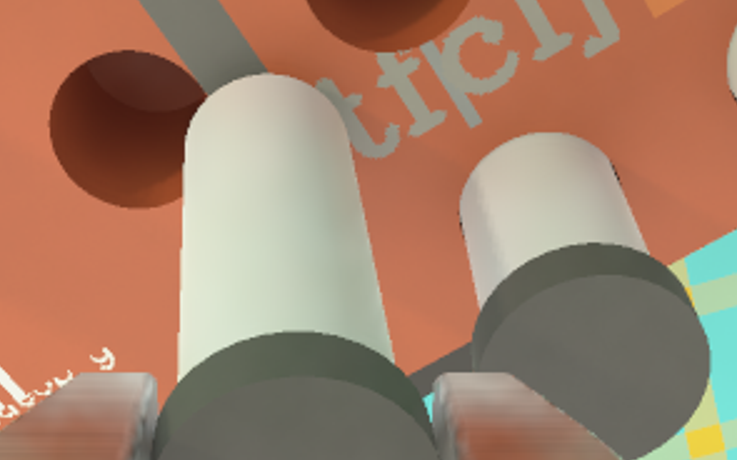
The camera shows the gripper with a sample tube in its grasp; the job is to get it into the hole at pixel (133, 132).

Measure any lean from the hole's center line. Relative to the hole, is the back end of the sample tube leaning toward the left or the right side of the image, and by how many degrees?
Toward the right side, 3 degrees
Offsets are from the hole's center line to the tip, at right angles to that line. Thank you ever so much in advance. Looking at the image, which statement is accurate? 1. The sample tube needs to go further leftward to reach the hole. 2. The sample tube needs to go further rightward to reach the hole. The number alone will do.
1
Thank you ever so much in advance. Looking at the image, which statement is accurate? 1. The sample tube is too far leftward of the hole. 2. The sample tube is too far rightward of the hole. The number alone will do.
2
